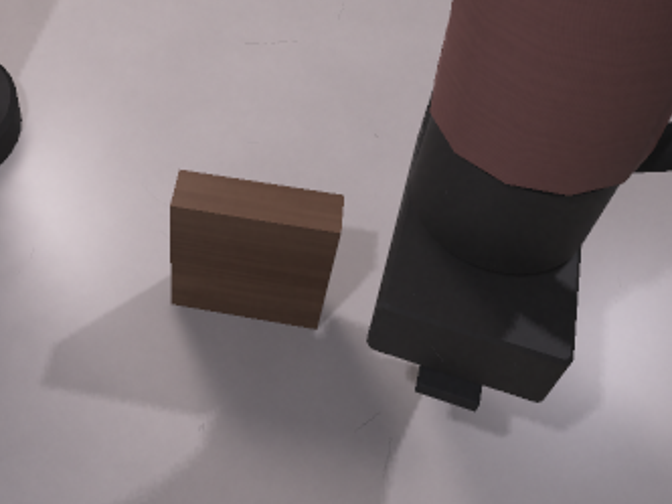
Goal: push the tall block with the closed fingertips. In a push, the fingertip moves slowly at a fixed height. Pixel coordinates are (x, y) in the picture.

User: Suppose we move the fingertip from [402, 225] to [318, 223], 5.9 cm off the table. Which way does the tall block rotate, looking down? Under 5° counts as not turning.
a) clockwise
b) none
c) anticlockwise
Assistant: b
